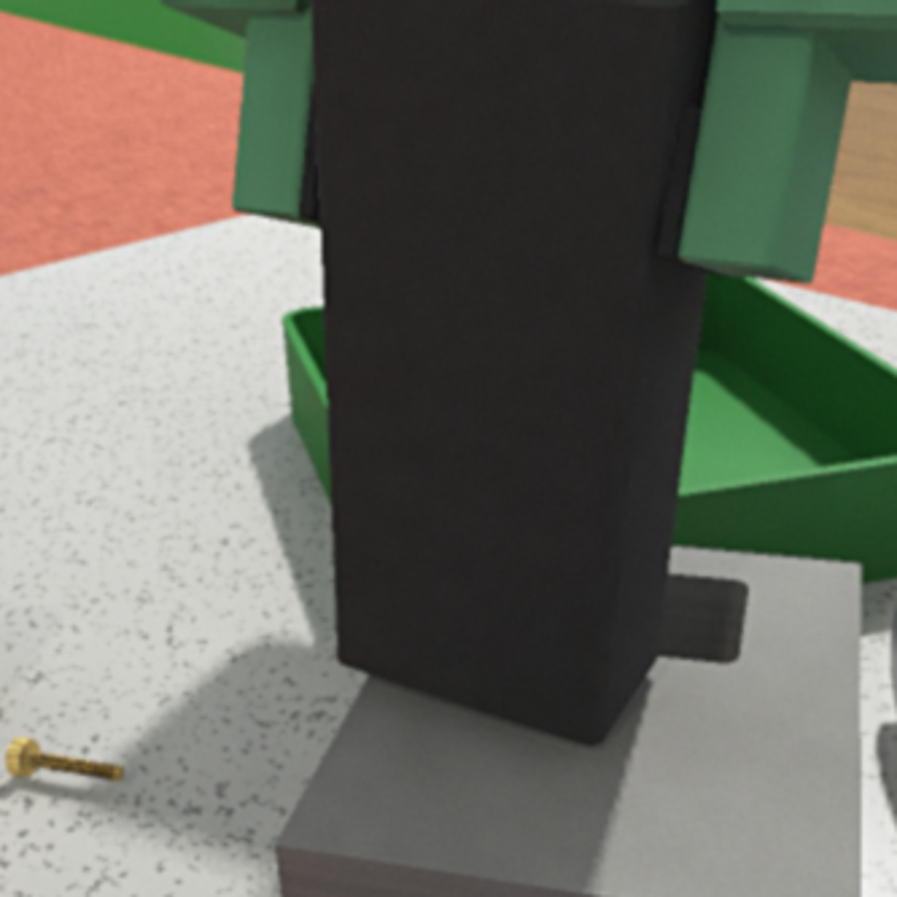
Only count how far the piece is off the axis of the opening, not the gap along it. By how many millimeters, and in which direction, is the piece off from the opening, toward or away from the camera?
21 mm toward the camera
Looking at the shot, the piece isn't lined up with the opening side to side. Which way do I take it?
Right
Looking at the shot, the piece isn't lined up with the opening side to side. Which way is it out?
Left
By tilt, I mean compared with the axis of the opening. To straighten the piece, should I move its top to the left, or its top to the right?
Top to the left
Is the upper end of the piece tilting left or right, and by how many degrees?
Right, 3 degrees
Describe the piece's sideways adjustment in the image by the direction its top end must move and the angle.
Left, 3°
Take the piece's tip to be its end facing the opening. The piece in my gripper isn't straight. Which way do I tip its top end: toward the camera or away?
Away from the camera.
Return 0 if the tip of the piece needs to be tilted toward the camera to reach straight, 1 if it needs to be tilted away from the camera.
0
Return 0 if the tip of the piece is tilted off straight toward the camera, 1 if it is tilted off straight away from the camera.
1
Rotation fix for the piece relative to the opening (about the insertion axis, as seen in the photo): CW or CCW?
CCW
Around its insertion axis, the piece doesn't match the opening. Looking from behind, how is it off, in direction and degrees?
Clockwise by 13°
